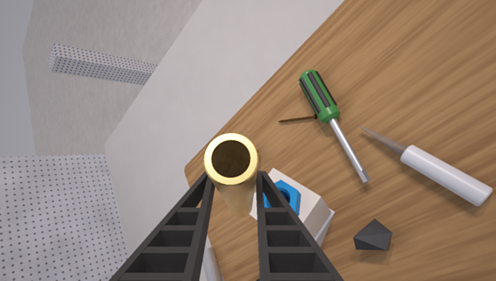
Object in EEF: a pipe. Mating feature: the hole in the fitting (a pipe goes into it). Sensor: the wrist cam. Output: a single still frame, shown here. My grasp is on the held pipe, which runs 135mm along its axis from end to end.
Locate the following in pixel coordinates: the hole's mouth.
(278, 199)

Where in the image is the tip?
(241, 206)

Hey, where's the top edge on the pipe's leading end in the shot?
(241, 195)

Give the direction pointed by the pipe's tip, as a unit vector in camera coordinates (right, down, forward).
[0.00, 0.32, 0.95]

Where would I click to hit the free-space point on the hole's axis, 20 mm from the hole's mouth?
(269, 190)

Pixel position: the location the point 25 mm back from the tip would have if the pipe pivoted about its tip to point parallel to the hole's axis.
(224, 194)

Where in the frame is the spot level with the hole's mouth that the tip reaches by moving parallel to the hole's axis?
(258, 218)

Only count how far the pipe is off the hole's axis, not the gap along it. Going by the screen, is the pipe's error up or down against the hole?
The error is down on the screen.

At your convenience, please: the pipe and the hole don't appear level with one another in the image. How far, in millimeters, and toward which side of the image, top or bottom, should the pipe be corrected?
Toward the top, 13.2 mm

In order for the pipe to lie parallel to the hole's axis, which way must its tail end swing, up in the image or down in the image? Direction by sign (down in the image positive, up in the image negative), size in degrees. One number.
-14

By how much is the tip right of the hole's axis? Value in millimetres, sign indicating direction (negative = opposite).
-18.7

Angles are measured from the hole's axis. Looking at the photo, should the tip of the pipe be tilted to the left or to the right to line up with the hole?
To the right.

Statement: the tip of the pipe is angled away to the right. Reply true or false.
false
